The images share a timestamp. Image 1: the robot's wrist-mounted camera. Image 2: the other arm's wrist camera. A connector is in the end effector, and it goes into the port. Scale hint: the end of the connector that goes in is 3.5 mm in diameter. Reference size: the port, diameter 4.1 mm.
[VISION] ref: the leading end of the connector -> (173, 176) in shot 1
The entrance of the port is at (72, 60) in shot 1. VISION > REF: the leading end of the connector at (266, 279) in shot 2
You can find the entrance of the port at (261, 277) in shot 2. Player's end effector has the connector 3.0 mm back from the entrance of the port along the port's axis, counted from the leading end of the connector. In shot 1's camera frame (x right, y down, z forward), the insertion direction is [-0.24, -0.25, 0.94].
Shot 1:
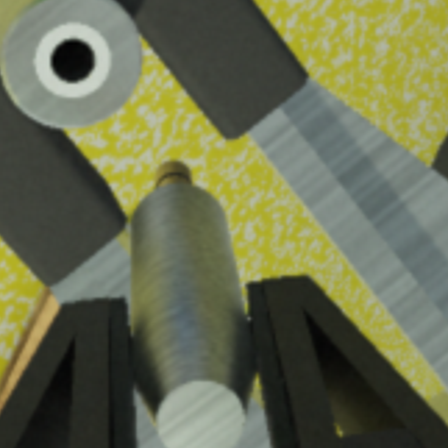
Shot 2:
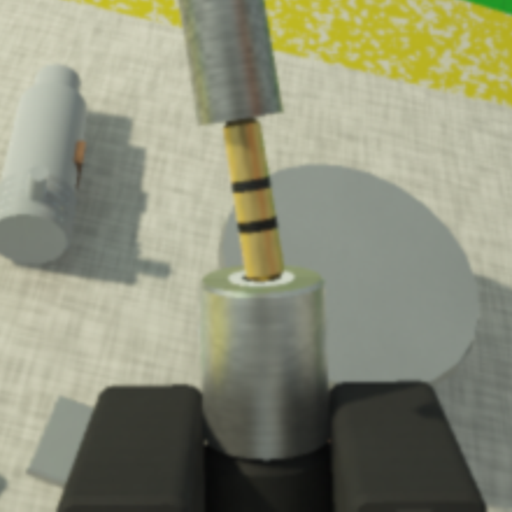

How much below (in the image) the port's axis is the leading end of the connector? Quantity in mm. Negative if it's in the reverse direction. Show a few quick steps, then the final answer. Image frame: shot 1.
Tip at (173, 176), port at (72, 60)
Gap along the axis ≈ 3.0 mm
Pushed straight in, it lands at (166, 167)
Its miss has a component of 112.2 px down in the image
Scale that way ≈ 10.78 px/mm
Offset = 112.2 / 10.78 = 10.4 mm
Answer: 10.4

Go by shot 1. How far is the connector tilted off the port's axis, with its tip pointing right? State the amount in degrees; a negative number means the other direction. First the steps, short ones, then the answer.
Tip at (173, 176)
30 mm back along its center line: (187, 306)
If it were straight, that would be at (256, 301)
The difference has a component of 67.5 px left
At about 14.02 px/mm, that's 67.5 / 14.02 = 4.8 mm
Its back end leans asin(4.8 / 30) = 9° that way, so its tip points right
Answer: 9
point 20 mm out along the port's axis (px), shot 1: (107, 117)
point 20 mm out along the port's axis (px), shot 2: (254, 77)
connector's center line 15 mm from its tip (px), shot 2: (238, 108)
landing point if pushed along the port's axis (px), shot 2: (267, 314)

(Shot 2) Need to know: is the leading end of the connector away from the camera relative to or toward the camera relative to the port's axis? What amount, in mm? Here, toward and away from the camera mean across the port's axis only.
toward, 13.3 mm

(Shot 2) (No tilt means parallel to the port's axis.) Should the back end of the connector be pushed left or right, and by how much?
Right, 8°

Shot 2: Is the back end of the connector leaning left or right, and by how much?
Left, 8°
